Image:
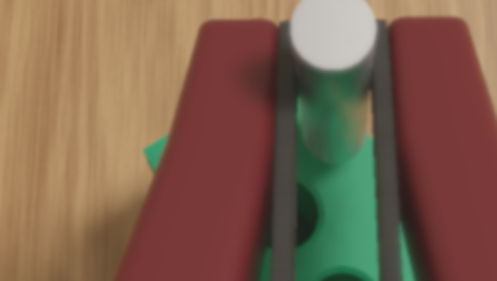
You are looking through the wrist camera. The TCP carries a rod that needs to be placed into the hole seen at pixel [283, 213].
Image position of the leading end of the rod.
(334, 132)

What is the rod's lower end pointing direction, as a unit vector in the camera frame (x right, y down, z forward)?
[0.02, 0.39, 0.92]

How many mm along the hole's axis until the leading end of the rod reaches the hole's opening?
Can't tell exactly from nearly end-on: about 0 to 10 mm. A side view would help.

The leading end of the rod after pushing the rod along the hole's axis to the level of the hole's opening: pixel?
(333, 137)

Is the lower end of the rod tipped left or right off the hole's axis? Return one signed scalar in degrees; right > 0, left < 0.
2

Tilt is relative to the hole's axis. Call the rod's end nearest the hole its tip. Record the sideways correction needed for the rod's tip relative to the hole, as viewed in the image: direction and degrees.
Left, 2°

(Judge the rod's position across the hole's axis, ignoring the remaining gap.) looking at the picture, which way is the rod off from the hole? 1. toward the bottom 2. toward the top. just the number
2

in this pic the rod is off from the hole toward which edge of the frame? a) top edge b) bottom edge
a

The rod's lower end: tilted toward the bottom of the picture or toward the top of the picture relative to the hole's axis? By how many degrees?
Up, 1 degree
